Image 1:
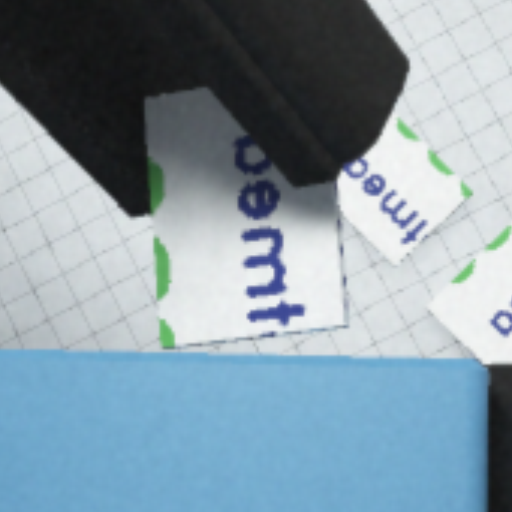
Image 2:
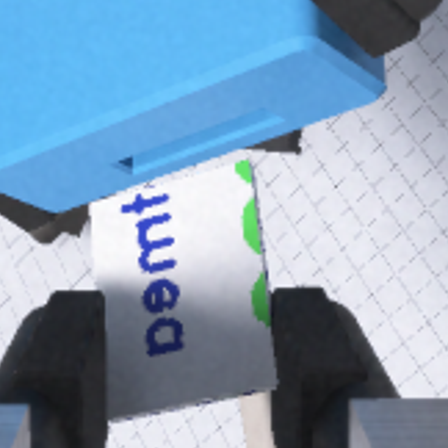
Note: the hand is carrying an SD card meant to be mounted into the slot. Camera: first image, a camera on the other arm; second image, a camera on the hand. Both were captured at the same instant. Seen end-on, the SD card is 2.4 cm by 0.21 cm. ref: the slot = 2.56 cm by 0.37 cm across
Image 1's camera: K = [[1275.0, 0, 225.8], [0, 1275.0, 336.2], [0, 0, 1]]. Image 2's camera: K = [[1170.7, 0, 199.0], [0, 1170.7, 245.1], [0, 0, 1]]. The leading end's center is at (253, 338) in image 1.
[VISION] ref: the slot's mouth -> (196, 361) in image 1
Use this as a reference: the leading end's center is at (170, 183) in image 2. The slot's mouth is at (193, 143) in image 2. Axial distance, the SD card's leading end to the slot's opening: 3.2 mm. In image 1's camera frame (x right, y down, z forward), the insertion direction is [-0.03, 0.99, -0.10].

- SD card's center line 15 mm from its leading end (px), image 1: (243, 217)
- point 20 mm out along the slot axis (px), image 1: (202, 197)
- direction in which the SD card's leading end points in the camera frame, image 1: [0.07, 0.99, -0.11]
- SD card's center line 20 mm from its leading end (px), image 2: (183, 317)
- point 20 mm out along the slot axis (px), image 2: (196, 284)
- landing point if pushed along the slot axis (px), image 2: (170, 162)
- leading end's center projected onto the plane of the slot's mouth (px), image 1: (252, 364)
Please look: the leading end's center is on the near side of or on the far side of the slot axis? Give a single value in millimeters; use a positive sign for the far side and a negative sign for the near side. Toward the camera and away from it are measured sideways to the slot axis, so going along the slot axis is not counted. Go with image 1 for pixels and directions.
2
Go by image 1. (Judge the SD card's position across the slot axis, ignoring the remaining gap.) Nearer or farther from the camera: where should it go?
nearer
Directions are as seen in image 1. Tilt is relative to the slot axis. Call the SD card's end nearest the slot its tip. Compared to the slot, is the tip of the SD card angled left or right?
Right.
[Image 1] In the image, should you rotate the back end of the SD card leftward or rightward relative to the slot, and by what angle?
Rightward, 6.0°
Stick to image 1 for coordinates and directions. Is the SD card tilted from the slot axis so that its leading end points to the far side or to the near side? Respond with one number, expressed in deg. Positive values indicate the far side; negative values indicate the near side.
-0.6
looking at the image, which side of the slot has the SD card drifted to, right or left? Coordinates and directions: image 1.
right
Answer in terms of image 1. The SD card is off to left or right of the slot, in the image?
Right
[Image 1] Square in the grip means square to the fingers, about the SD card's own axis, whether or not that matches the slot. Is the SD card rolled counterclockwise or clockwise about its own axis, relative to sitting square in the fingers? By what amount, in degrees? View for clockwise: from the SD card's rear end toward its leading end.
22.1° counterclockwise
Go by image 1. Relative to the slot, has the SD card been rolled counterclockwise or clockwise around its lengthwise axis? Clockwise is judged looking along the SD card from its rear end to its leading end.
clockwise
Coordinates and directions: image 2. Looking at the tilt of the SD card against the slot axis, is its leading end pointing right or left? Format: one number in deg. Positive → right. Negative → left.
-4.6
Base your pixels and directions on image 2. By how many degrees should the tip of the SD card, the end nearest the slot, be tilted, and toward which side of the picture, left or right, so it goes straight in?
4.6° to the right
